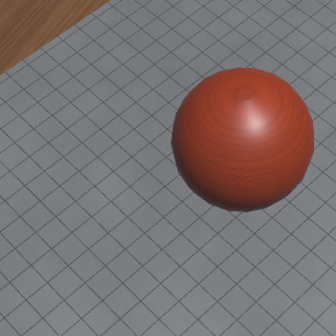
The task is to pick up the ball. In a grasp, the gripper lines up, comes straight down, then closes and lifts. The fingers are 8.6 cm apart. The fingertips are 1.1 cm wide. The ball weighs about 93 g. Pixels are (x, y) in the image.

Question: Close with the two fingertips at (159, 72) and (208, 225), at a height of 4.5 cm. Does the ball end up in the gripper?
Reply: No
